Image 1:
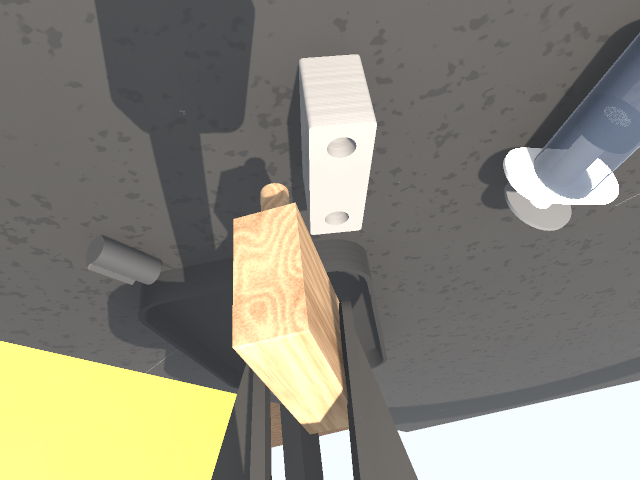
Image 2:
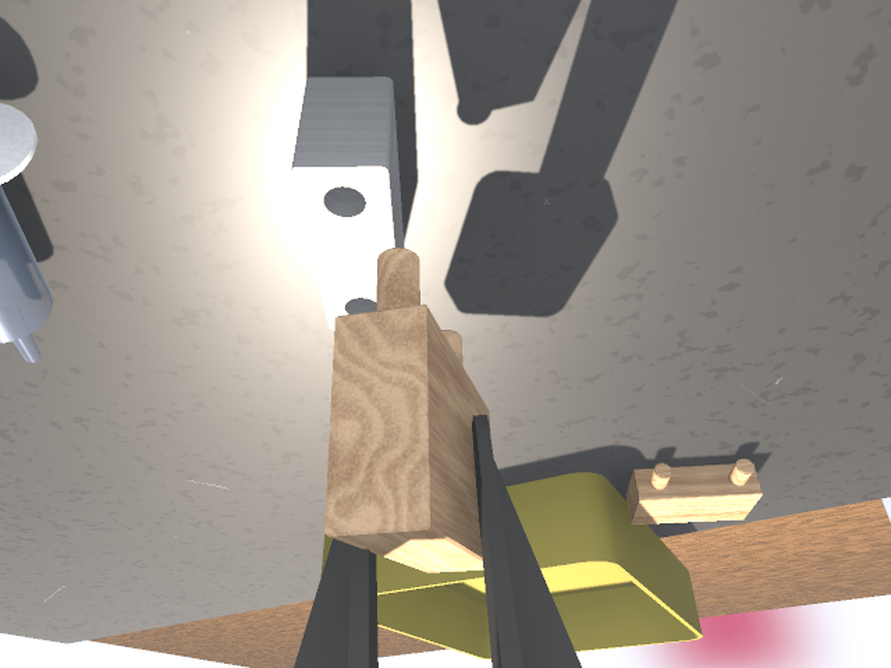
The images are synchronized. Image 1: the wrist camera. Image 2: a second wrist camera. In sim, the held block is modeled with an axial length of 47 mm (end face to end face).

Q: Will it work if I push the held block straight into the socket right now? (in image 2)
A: No. Tilt the held block's rear end 9° toward the camera, pivoting on its leading end. Turn it 14° clockwise, as seen from its rear end. Shift the held block 14.3 mm left and 4.0 mm away from the camera. Then slide it straight in.

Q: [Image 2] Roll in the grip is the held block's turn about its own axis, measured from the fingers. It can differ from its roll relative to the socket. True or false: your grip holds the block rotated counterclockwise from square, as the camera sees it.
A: True

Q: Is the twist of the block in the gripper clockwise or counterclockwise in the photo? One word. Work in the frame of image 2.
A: counterclockwise
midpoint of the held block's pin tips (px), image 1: x=293, y=232
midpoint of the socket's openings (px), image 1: x=339, y=186
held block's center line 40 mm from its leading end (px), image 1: x=306, y=362
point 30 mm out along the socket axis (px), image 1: x=355, y=277
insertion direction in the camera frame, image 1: [-0.12, -0.85, 0.52]
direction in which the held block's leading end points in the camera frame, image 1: [-0.11, -0.76, 0.65]
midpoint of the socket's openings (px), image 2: x=354, y=260
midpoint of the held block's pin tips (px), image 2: x=424, y=300
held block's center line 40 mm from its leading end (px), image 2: x=427, y=510
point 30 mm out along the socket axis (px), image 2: x=343, y=386
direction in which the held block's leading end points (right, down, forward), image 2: [-0.03, -0.90, 0.43]
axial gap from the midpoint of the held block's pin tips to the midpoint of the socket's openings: 12.5 mm
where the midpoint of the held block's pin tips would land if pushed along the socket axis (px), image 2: x=424, y=251
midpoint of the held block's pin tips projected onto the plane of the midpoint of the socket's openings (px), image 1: x=289, y=196
